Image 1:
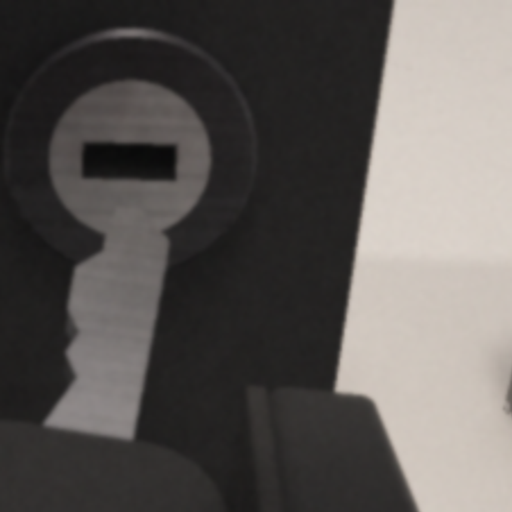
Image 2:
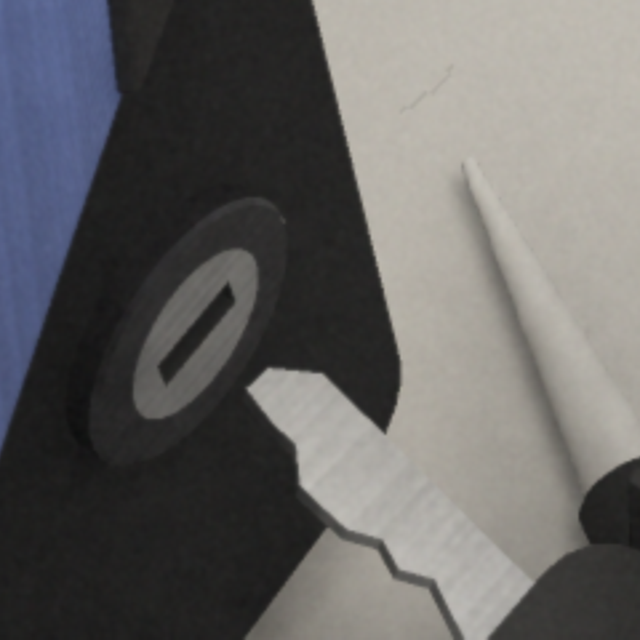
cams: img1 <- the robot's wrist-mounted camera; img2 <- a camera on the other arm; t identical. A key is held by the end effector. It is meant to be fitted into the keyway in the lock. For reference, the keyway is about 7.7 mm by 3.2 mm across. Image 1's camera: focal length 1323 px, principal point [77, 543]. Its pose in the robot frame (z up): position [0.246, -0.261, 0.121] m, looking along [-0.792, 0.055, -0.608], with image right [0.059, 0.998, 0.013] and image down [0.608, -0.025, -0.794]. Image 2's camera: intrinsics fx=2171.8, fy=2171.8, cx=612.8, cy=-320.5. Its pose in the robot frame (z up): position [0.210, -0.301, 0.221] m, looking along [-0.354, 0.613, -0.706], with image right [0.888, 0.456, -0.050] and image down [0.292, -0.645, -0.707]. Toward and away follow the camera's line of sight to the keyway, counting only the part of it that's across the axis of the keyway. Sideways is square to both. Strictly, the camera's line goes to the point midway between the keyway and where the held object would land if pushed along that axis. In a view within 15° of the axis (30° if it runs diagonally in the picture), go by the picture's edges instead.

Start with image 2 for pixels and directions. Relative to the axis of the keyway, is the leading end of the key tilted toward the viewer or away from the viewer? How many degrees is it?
15 degrees toward
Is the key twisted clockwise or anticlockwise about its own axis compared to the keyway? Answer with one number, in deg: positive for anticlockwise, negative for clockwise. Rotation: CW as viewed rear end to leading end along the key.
-4
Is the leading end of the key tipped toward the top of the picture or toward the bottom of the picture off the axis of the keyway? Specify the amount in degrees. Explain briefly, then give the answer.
Leading end at [255, 384]
20 mm back along its center line: [460, 589]
If it were straight, that would be at [485, 530]
The difference has a component of 64.5 px toward the bottom of the picture
At about 15.78 px/mm, that's 64.5 / 15.78 = 4.1 mm
Its rear end leans asin(4.1 / 20) = 12° that way, so its leading end points toward the top of the picture
Answer: 12 degrees up
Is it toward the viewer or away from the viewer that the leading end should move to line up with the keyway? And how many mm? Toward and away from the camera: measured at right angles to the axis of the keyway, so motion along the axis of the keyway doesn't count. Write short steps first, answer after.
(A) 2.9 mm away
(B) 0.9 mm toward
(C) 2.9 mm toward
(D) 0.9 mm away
Image 2: leading end at [255, 384], keyway at [197, 333]
Image 1: leading end at [129, 220], keyway at [129, 161]
Let g be the gap along the axis, d the offset away from image 2's camera, and s the offset downward in image 2
s ≈ 0.8 mm
In image 2 it looks 5.5 mm out along the axis: 0.9 g + 0.44 d = 5.5
In image 1 it looks 4.5 mm out along the axis: 0.36 g + 0.89 d + 0.27 s = 4.5
Solving: g = 4.7 mm, d = 2.9 mm
Answer: C
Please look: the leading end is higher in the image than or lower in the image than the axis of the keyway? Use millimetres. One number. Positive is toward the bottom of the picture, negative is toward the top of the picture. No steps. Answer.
+0.8
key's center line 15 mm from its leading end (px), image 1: [99, 357]
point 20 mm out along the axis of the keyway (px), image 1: [126, 271]
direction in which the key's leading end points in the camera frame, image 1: [0.17, -0.81, 0.57]
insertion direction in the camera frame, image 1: [0.04, -0.61, 0.79]
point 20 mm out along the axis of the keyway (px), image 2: [423, 476]
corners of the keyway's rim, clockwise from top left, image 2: [228, 280], [235, 302], [165, 387], [156, 365]
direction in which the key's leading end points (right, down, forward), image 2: [-0.74, -0.62, 0.25]
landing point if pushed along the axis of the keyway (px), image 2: [205, 352]
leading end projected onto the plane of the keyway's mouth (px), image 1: [129, 197]
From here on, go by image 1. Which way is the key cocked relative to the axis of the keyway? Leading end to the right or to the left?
right
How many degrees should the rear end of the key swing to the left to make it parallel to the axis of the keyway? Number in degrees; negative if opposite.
-7
